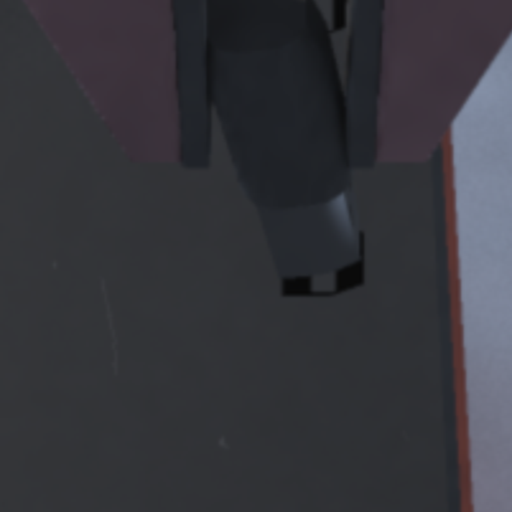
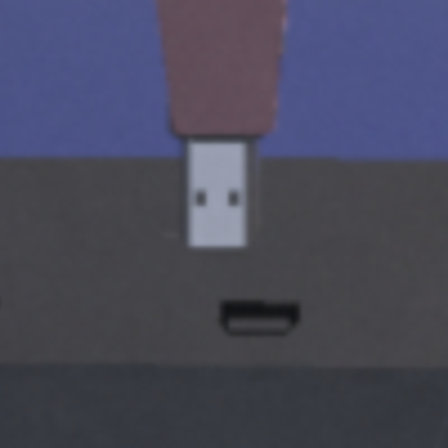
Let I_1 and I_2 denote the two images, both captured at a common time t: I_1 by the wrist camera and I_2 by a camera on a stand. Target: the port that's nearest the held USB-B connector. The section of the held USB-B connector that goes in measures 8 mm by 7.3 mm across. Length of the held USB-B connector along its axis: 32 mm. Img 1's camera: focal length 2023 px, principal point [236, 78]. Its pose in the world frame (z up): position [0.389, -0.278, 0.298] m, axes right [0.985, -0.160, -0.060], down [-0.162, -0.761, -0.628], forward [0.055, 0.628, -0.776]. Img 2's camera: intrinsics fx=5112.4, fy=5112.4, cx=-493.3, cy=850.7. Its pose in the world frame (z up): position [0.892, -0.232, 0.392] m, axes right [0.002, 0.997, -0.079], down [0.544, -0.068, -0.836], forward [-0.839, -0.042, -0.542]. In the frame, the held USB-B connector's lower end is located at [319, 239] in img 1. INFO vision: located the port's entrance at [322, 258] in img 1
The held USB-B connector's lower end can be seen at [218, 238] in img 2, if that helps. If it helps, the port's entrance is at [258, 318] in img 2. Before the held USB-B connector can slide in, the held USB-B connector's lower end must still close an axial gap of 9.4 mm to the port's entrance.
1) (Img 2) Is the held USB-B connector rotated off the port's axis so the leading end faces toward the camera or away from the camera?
Toward
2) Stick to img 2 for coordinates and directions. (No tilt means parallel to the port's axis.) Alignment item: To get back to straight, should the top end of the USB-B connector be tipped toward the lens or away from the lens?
The top end should be tipped 7° toward the lens.
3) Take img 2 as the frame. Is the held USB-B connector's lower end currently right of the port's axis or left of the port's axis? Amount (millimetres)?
4.2 mm left
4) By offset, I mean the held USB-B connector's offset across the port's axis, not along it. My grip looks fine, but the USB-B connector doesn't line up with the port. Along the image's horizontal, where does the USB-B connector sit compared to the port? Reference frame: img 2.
To the left of it.
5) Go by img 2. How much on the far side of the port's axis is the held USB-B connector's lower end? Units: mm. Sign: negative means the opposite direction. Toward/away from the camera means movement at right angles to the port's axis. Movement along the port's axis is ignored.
0.3
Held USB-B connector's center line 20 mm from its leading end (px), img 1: [281, 103]
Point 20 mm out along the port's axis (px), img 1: [316, 131]
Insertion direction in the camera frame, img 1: [0.06, 0.63, 0.78]
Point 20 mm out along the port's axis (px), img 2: [258, 146]
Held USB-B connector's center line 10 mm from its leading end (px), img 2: [219, 147]
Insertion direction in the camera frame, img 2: [0.08, 0.84, 0.54]
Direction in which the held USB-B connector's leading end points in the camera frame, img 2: [0.06, 0.90, 0.44]
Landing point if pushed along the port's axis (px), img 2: [219, 317]
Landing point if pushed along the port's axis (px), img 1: [322, 295]
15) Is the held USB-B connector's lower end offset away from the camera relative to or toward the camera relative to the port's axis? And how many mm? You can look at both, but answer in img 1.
4.2 mm toward
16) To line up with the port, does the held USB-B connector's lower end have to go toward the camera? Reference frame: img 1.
No
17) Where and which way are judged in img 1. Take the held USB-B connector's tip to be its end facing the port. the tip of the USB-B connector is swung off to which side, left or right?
right
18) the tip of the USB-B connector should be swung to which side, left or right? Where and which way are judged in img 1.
left
